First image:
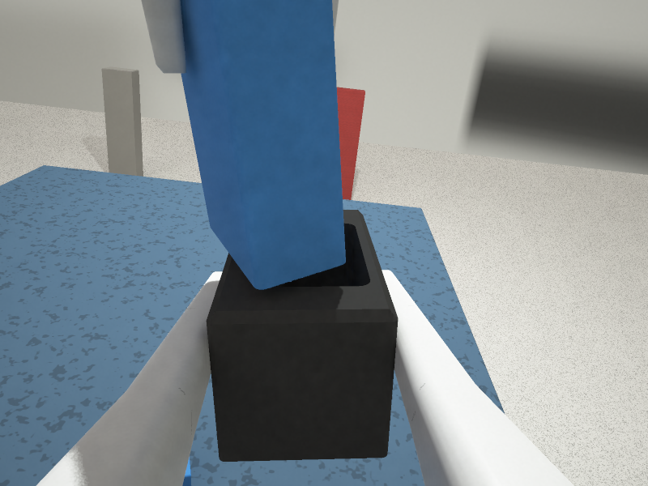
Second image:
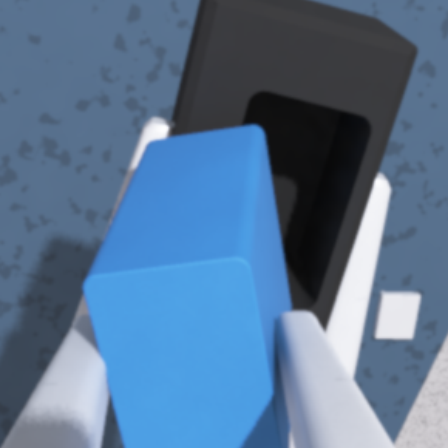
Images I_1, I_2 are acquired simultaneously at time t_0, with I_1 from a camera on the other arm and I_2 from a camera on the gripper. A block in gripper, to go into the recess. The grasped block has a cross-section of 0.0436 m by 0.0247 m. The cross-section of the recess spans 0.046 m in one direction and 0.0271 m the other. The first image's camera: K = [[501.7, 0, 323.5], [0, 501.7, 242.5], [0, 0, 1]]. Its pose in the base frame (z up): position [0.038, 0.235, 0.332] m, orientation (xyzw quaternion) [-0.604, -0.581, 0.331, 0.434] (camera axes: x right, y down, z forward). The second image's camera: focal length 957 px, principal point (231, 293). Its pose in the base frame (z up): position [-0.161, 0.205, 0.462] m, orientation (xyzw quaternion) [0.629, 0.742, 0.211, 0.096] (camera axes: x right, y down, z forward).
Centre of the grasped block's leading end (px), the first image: (272, 242)
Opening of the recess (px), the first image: (316, 250)
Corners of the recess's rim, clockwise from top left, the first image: (274, 223), (354, 223), (372, 286), (266, 287)
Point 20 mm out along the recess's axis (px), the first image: (317, 185)
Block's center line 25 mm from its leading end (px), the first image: (261, 156)
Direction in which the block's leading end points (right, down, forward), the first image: [0.07, 0.88, 0.46]
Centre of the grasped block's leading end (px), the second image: (220, 230)
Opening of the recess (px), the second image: (284, 205)
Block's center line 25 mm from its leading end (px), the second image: (211, 281)
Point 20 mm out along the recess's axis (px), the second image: (293, 236)
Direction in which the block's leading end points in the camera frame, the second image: [0.06, -0.45, 0.89]
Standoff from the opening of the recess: 5.5 mm
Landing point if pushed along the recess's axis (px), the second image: (220, 222)
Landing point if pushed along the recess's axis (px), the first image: (272, 260)

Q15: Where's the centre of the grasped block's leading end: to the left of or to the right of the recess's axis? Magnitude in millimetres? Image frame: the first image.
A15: 12.7 mm left

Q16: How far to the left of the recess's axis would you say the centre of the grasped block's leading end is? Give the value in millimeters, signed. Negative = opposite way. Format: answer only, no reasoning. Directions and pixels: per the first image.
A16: 12.7

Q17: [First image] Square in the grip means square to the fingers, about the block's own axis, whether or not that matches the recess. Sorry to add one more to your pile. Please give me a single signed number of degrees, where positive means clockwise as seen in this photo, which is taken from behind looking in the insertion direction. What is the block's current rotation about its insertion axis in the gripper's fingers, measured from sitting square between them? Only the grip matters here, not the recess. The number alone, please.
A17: -9.9

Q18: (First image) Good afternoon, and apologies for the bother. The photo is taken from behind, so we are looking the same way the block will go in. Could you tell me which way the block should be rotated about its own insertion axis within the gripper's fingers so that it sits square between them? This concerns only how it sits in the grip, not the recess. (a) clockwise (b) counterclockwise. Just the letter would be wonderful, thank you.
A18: a

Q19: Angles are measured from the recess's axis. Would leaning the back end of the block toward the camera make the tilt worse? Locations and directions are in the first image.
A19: Yes

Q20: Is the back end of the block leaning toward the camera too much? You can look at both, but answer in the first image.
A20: Yes

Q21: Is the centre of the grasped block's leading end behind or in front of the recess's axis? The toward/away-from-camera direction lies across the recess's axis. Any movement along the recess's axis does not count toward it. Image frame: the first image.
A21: In front

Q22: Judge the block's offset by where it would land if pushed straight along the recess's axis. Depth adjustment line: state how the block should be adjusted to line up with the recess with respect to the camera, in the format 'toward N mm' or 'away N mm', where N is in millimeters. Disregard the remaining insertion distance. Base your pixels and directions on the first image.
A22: away 6.8 mm

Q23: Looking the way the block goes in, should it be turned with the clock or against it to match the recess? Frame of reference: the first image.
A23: With it

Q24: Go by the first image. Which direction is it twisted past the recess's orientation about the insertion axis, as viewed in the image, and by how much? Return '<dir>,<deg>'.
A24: counterclockwise,24.2

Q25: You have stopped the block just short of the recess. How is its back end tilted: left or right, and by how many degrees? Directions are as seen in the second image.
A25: Left, 6.2°

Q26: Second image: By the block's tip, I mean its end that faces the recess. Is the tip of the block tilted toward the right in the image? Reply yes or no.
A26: yes
